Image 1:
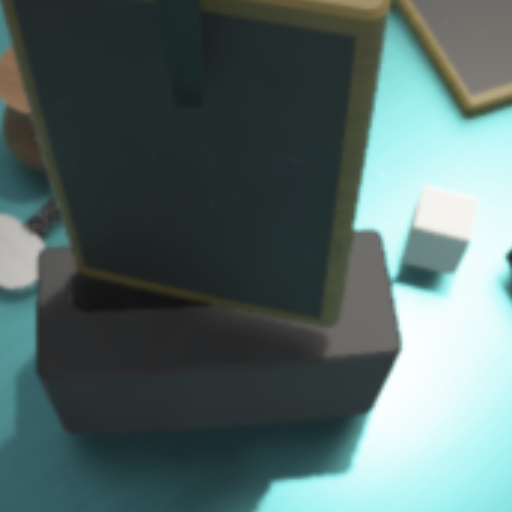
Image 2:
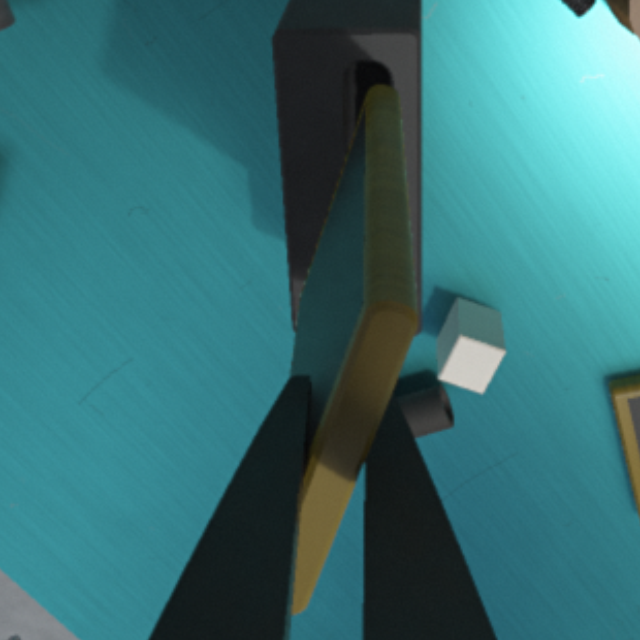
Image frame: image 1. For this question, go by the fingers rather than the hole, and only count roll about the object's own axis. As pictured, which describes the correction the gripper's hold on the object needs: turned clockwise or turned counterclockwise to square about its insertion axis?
It needs to be turned counterclockwise.
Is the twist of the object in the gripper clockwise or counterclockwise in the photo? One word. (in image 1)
clockwise
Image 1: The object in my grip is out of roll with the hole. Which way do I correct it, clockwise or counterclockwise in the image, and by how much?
Counterclockwise, by 19°.
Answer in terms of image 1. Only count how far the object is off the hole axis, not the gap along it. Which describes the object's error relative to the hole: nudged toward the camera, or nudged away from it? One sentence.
It's nudged toward the camera.
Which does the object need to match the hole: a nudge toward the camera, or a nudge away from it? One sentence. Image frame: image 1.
It needs a nudge away from the camera.
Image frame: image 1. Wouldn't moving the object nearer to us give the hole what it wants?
No
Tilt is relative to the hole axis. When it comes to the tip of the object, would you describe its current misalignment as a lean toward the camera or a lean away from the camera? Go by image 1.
Toward
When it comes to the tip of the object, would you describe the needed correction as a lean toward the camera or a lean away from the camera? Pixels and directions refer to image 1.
Away
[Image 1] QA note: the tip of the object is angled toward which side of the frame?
Right
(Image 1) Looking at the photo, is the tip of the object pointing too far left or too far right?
It's pointing too far right.
